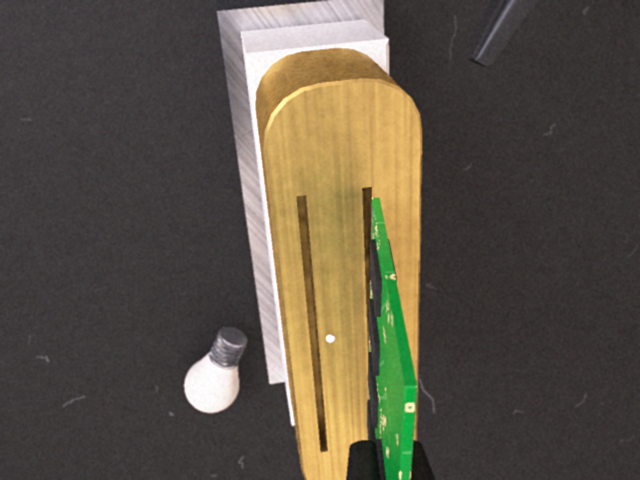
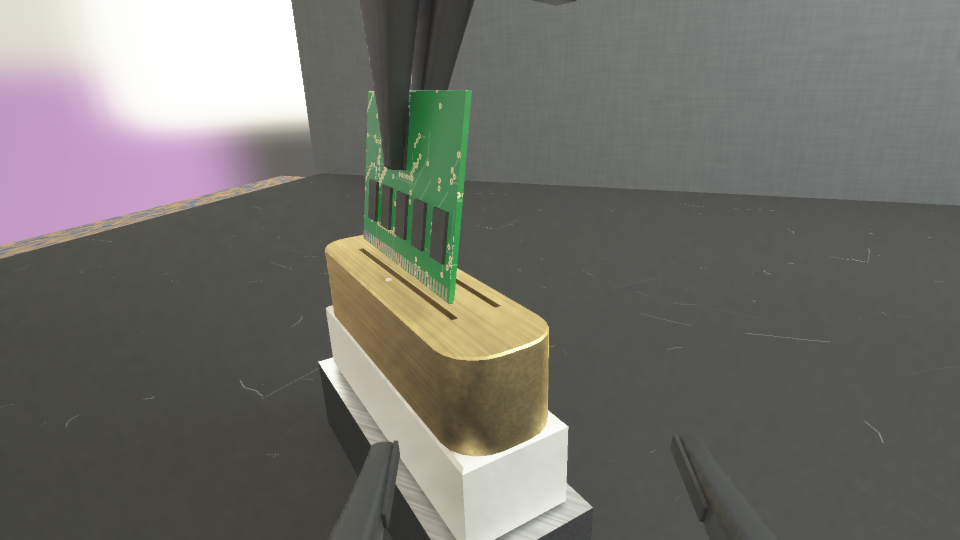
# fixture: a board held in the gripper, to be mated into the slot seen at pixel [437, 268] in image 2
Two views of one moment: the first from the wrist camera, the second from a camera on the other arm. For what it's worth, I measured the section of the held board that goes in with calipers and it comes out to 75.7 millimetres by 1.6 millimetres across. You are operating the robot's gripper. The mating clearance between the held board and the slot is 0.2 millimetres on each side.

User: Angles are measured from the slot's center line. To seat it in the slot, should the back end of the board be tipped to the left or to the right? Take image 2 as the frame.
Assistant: left

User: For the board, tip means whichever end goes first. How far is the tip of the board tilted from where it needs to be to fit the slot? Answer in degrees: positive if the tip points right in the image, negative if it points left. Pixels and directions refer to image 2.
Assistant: -8°

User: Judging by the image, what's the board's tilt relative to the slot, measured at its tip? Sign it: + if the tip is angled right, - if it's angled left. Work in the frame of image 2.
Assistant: -8°

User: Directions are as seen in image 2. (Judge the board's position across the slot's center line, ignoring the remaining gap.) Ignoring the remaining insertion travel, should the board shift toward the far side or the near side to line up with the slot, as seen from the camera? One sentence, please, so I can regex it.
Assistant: It should shift toward the far side.

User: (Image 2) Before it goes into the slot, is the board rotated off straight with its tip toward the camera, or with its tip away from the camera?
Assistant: It's rotated with its tip toward the camera.

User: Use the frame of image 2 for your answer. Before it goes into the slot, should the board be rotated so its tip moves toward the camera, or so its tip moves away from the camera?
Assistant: It should be rotated so its tip moves away from the camera.

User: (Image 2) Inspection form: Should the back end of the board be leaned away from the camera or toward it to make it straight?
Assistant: The back end should be leaned 4° toward the camera.

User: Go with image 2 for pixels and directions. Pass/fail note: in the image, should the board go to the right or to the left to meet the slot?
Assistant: To the right
